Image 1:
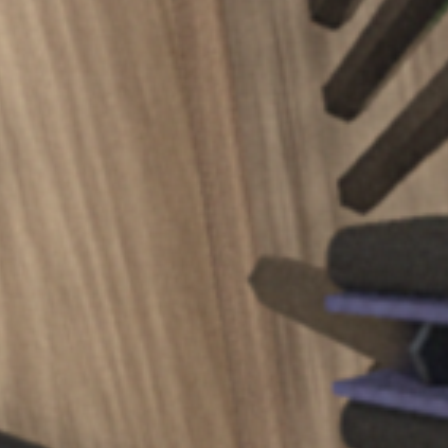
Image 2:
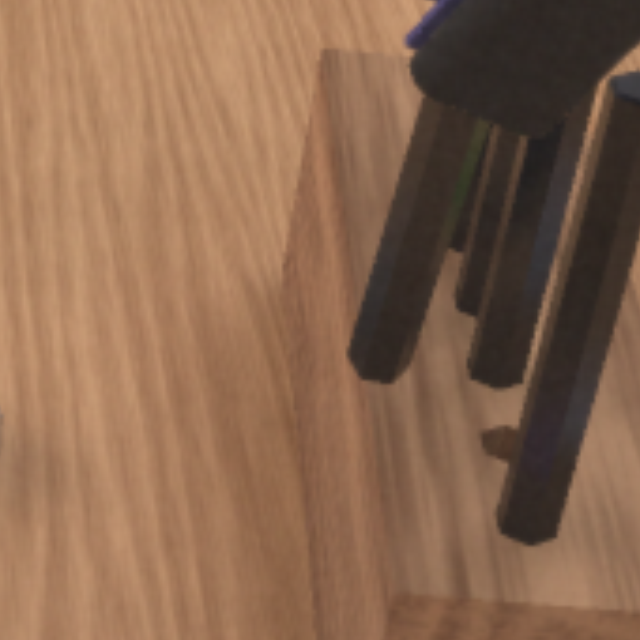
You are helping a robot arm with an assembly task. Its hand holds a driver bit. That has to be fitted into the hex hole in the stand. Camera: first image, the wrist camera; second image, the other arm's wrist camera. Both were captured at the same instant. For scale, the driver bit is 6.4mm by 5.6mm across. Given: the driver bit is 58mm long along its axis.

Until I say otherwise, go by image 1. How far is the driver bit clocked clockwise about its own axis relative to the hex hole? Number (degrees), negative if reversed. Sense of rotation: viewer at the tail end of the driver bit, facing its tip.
-23

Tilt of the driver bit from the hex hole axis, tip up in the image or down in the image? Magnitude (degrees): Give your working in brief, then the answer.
Tip at (272, 279)
50 mm back along its center line: (414, 336)
If it were straight, that would be at (392, 161)
The difference has a component of 167.5 px down in the image
At about 12.08 px/mm, that's 167.5 / 12.08 = 13.9 mm
Its tail end leans asin(13.9 / 50) = 16° that way, so its tip points up in the image
So: 16° up

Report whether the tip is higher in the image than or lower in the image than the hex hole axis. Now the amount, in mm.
1.9 mm lower

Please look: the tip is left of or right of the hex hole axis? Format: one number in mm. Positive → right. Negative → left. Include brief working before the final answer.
Tip at (272, 279), hex hole at (374, 284)
Gap along the axis ≈ 8.6 mm
Pushed straight in, it lands at (258, 292)
Its miss has a component of 115.7 px left
Scale that way ≈ 7.67 px/mm
Offset = 115.7 / 7.67 = 15.1 mm
So: -15.1
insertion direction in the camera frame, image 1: [-0.29, 0.13, 0.95]
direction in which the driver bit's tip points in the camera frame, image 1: [-0.32, -0.15, 0.93]
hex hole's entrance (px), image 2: (509, 444)
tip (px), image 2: (377, 362)
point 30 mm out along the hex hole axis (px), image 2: (571, 203)
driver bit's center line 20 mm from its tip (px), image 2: (416, 237)
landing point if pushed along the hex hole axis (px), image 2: (363, 428)

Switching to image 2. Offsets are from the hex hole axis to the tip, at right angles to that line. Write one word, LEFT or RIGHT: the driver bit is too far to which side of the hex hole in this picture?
LEFT
